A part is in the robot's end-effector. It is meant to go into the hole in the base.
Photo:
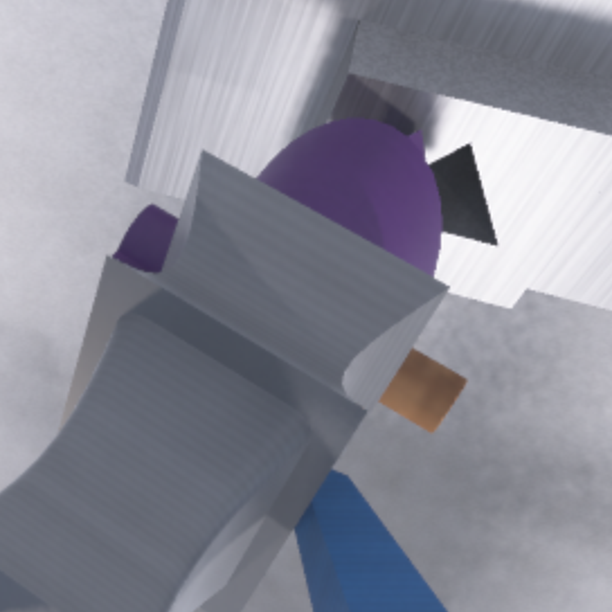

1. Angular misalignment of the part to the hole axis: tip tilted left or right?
right
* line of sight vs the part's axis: 41.5°
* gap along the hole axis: 1 mm
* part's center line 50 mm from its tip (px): (97, 564)
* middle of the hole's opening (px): (436, 200)
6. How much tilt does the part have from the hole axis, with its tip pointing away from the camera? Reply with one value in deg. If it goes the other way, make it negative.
10.9
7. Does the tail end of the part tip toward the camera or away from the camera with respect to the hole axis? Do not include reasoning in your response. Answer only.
toward
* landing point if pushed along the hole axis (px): (408, 148)
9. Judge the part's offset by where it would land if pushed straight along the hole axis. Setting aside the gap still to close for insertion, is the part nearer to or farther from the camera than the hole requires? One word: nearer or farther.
nearer
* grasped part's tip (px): (406, 157)
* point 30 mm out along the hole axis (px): (394, 489)
